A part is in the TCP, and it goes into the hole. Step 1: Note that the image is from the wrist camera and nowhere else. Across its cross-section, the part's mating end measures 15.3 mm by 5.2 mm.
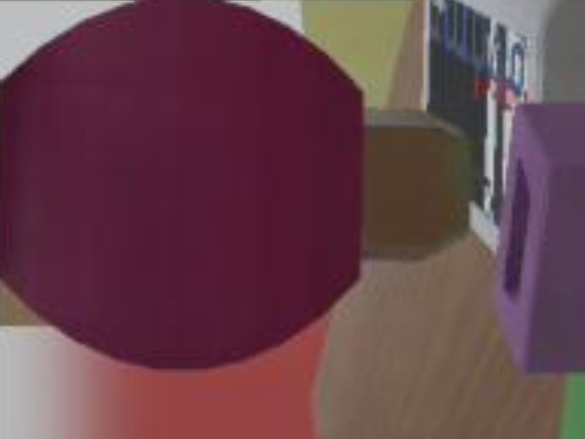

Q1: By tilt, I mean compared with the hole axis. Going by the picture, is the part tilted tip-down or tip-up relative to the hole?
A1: tip-down

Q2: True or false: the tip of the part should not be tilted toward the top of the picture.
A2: False

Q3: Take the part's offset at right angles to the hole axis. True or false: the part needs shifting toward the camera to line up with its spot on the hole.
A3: False

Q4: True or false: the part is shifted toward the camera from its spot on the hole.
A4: True

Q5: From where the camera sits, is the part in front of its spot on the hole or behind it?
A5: in front

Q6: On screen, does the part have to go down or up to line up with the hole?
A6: Down

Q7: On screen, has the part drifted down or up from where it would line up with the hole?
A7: Up
